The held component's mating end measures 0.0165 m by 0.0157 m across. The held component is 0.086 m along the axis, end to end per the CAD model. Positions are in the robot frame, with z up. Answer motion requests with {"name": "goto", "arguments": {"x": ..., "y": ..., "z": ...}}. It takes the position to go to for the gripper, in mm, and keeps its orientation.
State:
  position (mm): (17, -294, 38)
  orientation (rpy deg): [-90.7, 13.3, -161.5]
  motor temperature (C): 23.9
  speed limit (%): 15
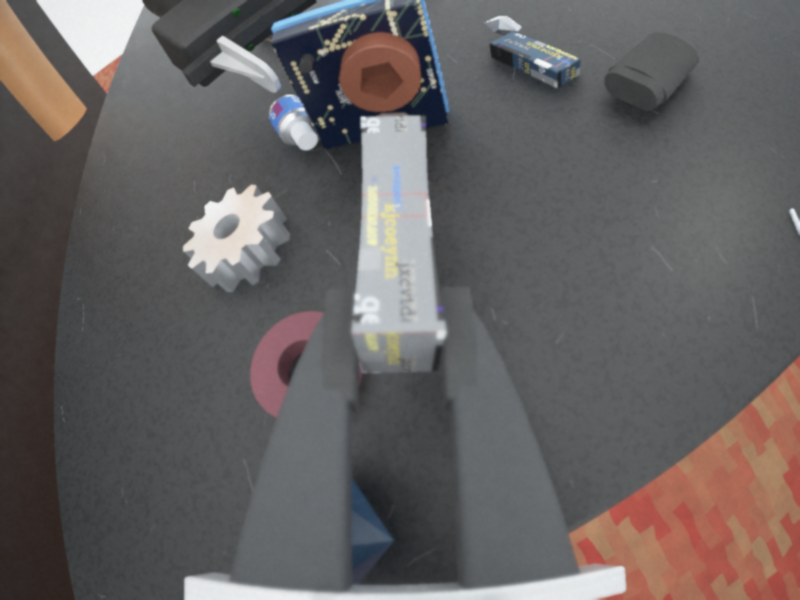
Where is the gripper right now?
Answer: (17, -294, 38)
